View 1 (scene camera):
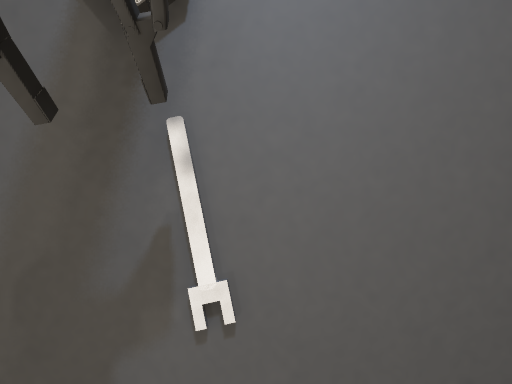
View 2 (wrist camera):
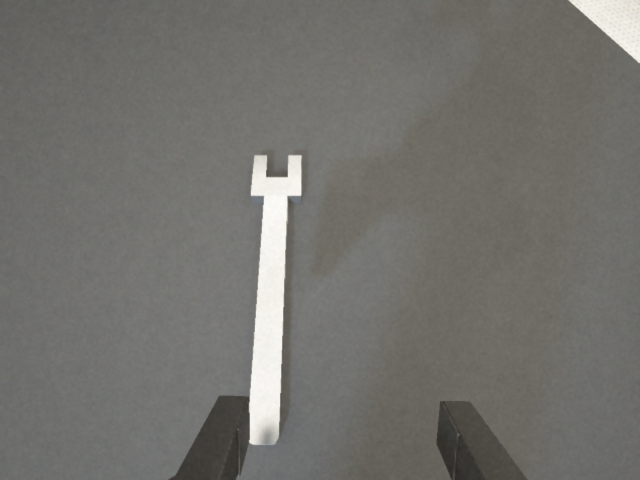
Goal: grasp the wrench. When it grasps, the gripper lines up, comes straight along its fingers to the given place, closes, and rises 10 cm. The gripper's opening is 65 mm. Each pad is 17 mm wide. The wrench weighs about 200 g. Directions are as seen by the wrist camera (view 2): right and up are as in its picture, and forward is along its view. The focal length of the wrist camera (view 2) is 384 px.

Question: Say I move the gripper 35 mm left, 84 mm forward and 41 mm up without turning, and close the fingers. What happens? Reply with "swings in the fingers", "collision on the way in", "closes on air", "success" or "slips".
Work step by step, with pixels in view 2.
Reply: Open fingertips: (214, 275) and (329, 278)
Their height above the table: 11 mm
Way in: clear.
The fingers overlap it by 4 mm from their tips.
Width at the pads: 14 mm
Once gripped, the pads press on it head-on.
Weight: about 200 g
Center of mass: (273, 262)
The pads can hold that.
Answer: success

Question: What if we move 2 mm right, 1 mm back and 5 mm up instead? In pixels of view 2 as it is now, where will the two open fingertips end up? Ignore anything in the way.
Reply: (254, 404) and (445, 408)

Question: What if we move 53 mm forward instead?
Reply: (269, 366) and (404, 370)
